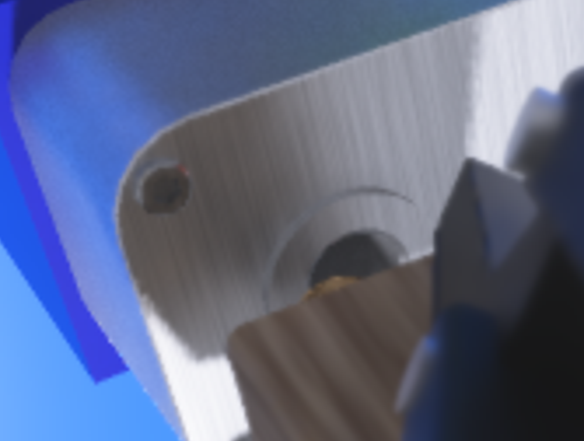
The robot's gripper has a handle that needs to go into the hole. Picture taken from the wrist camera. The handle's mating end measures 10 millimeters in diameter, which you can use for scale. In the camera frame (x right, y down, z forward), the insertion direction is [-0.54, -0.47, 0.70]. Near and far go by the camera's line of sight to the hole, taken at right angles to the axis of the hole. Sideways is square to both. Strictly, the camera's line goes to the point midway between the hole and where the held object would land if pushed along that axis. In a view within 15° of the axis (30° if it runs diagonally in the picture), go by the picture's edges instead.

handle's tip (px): [335, 317]
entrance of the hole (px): [359, 283]
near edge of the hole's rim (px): [330, 253]
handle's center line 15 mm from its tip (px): [395, 394]
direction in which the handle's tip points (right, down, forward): [-0.49, -0.52, 0.70]
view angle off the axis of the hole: 36 degrees
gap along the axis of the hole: 6.5 mm
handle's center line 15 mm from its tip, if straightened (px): [403, 387]
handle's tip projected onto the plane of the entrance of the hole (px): [309, 290]
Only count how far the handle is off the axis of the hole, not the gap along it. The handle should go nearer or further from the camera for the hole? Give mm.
Further, 3.8 mm.
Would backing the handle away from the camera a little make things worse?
No
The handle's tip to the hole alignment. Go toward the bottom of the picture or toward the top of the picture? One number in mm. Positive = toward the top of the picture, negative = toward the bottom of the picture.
4.2
